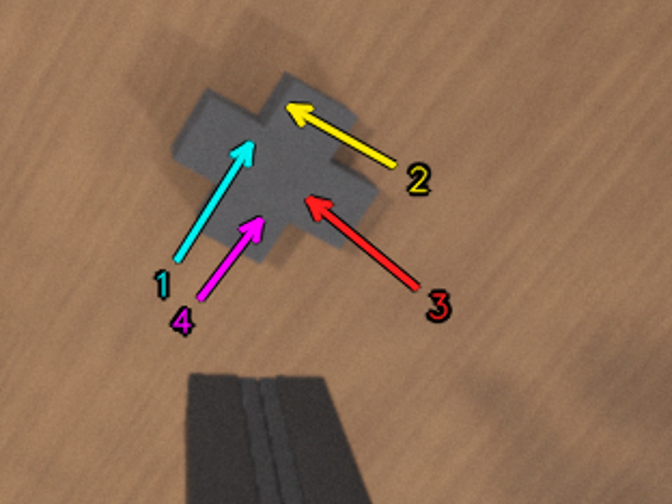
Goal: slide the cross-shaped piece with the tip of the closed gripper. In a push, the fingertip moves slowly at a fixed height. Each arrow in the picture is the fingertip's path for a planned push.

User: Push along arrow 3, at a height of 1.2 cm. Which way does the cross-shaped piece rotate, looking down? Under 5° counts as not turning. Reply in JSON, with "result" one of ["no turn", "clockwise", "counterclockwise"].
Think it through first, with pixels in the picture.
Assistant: The push goes from [415, 287] to [310, 200].
In the picture, it goes mostly left.
The center of mass is at [272, 168].
The push's line passes through the center of mass.
Pushing left, through the center of mass, slides it with almost no turn.
Answer: {"result": "no turn"}
